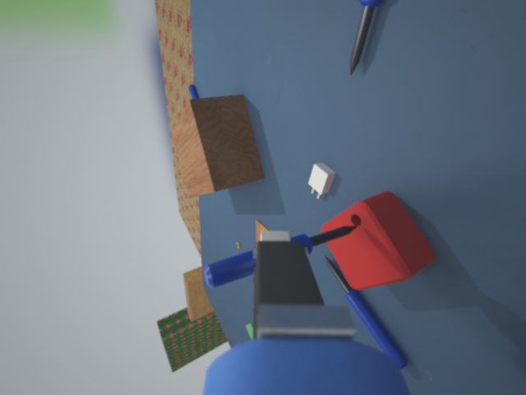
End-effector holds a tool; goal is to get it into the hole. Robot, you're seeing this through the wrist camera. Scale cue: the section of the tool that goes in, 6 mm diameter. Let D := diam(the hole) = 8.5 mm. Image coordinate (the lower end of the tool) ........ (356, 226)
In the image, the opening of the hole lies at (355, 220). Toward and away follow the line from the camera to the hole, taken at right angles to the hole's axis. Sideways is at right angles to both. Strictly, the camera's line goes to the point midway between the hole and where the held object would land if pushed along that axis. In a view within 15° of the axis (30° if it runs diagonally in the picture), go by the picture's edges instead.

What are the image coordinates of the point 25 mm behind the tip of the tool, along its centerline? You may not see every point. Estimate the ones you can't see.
(325, 237)
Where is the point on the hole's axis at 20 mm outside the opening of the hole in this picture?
(334, 230)
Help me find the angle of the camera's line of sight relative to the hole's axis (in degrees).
45
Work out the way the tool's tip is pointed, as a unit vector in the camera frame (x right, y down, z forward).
[0.91, -0.21, 0.35]
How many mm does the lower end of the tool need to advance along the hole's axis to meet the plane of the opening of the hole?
3.1 mm
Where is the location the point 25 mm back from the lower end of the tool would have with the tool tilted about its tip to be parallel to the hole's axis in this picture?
(328, 239)
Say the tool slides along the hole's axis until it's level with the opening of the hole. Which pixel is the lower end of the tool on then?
(360, 225)
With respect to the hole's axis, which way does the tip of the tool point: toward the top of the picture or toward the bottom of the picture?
down
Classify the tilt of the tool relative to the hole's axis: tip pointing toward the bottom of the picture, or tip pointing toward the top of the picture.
down
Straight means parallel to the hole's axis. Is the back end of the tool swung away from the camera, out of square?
Yes
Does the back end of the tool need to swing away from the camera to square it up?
No
